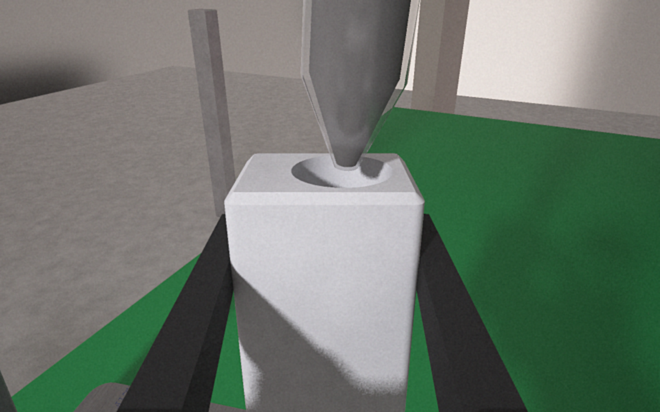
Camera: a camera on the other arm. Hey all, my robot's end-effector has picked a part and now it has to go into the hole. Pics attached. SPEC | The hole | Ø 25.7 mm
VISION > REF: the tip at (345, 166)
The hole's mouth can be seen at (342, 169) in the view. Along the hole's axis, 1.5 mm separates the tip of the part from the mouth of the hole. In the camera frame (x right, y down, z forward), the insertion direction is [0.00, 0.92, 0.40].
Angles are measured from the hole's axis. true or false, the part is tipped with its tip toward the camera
false

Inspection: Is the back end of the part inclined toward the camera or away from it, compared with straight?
The back end is inclined 5° toward the camera.

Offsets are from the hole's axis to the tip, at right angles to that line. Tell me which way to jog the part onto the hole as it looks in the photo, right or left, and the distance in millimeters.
Left, 1.0 millimeters

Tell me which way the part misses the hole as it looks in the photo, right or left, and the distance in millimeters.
Right, 1.0 millimeters

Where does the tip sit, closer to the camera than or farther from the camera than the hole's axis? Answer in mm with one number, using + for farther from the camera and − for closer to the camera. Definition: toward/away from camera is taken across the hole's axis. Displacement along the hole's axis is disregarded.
-1.9

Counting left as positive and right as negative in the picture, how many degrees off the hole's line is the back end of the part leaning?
-4°
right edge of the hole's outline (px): (392, 170)
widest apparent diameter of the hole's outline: 102 px
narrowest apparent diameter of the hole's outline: 33 px
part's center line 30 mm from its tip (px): (357, 37)
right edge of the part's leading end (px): (357, 167)
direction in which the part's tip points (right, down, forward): [-0.07, 0.88, 0.47]
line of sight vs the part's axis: 67 degrees
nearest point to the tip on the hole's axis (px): (342, 163)
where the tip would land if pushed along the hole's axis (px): (345, 172)
